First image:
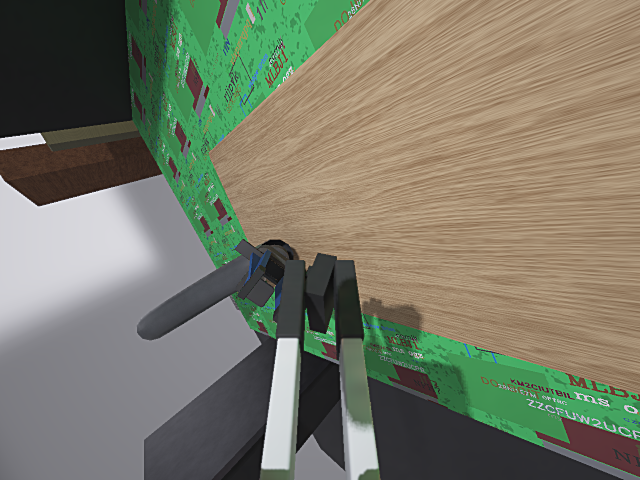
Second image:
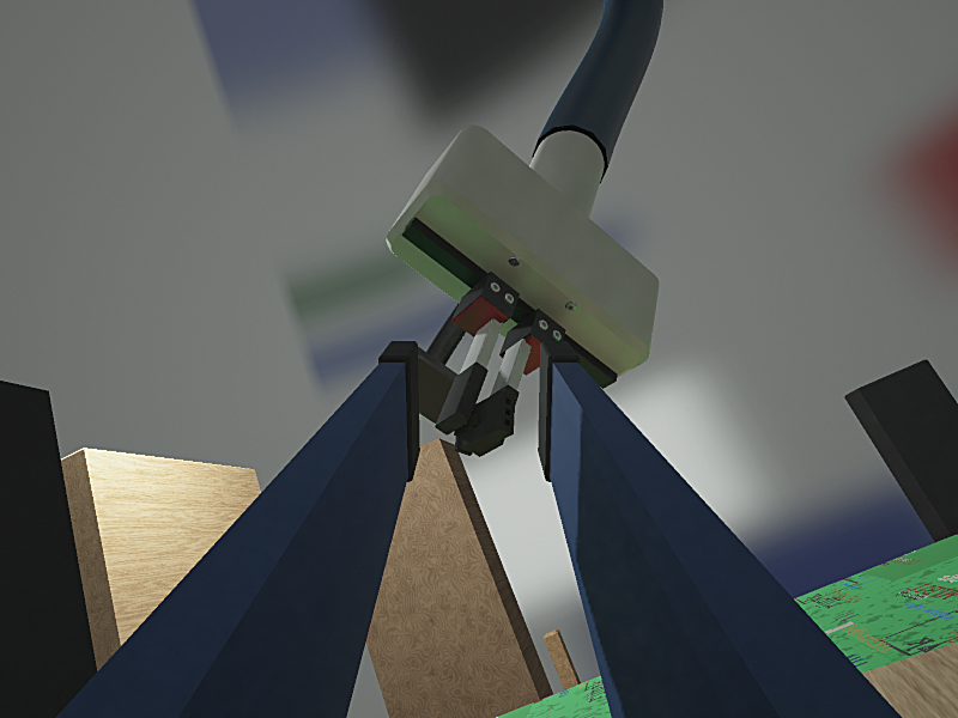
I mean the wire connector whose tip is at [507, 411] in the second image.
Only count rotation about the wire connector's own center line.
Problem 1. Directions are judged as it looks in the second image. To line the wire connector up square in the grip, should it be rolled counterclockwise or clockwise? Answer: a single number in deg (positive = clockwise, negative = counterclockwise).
17
